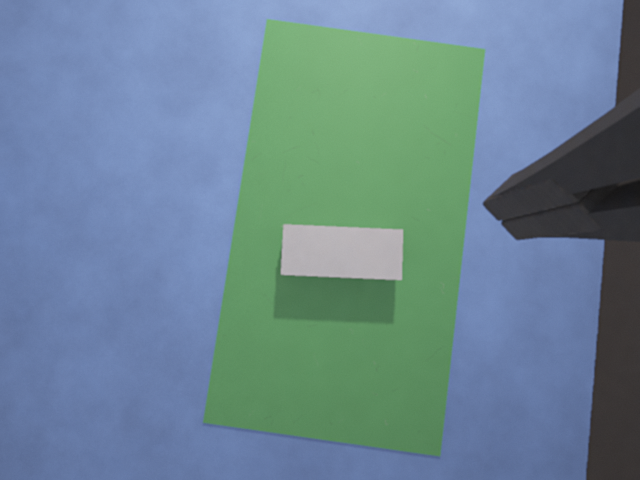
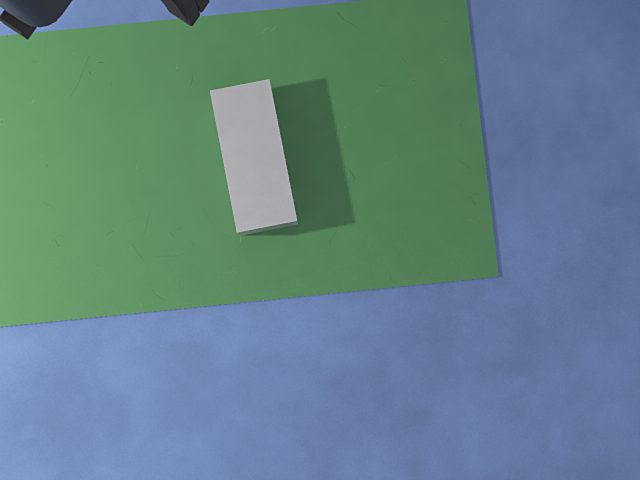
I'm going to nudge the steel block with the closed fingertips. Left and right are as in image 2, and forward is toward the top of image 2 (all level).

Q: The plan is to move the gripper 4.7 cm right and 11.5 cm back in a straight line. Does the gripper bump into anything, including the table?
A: No.
